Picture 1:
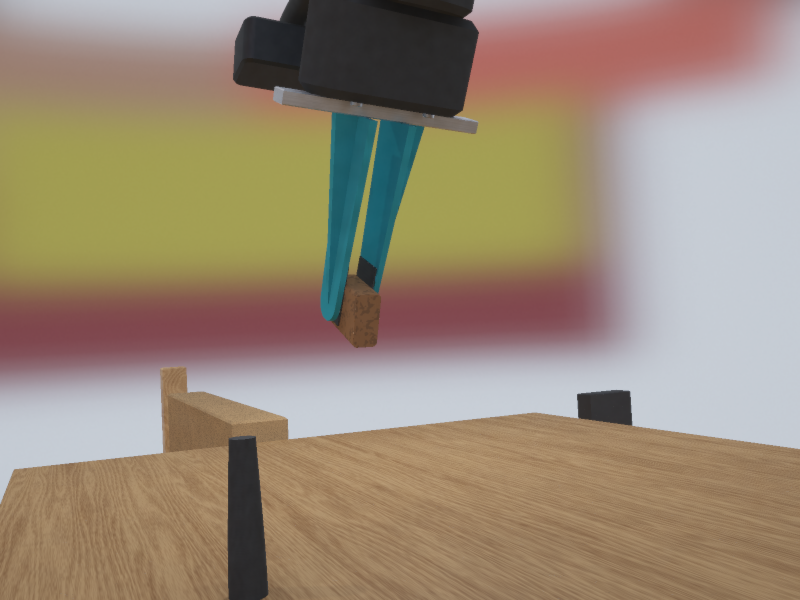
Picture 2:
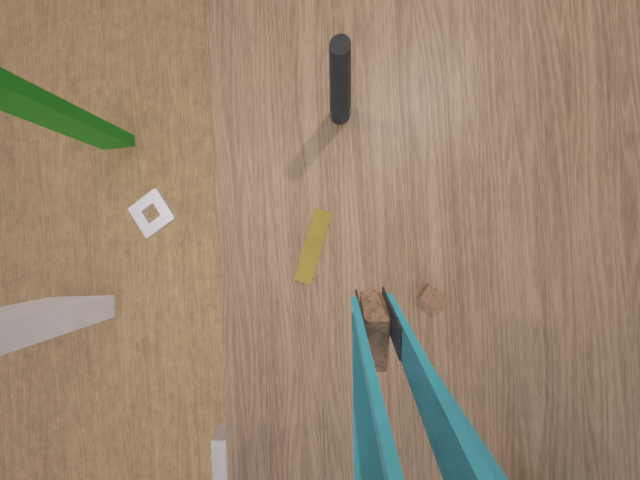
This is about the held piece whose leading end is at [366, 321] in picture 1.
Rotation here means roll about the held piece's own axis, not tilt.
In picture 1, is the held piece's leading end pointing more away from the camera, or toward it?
Toward

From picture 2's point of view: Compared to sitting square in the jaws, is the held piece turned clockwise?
Yes

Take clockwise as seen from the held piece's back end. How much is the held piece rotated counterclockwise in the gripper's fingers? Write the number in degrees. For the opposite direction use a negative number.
-4.4
